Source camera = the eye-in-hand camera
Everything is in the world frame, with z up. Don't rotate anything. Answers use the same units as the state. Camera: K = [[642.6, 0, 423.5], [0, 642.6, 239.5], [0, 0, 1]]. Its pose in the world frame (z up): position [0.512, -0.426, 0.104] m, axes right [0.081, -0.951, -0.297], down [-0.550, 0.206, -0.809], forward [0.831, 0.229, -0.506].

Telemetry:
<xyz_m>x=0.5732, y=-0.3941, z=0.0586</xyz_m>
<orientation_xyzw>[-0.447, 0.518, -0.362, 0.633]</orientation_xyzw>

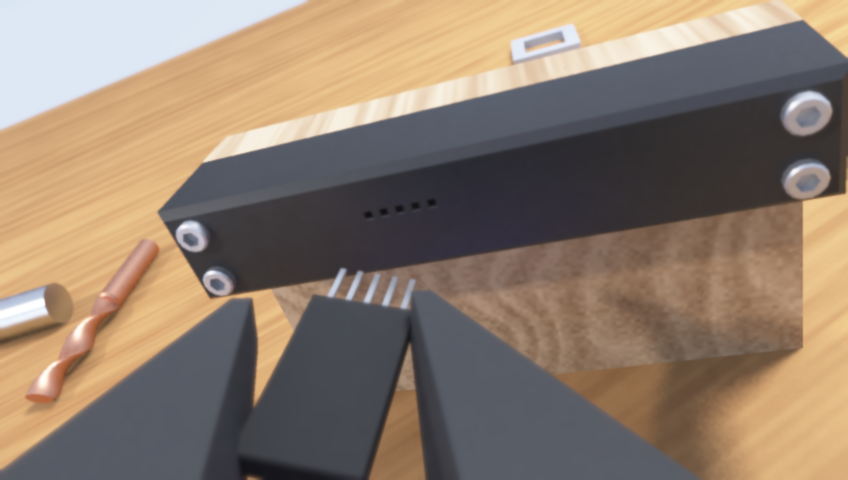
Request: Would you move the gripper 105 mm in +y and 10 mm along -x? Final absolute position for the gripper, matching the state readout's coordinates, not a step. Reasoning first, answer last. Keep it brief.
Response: Now at x=0.5732, y=-0.3941, z=0.0586
Move by x=-0.0100, y=0.1050, z=0.0000
x: 0.5732 - 0.0100 = 0.5632
y: -0.3941 + 0.1050 = -0.2891
z: 0.0586 + 0.0000 = 0.0586
Final answer: x=0.5632, y=-0.2891, z=0.0586

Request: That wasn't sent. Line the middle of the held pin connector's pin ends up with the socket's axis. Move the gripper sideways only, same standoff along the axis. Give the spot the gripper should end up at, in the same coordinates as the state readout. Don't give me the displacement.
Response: x=0.5730, y=-0.3972, z=0.0634

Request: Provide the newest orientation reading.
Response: [-0.447, 0.518, -0.362, 0.633]
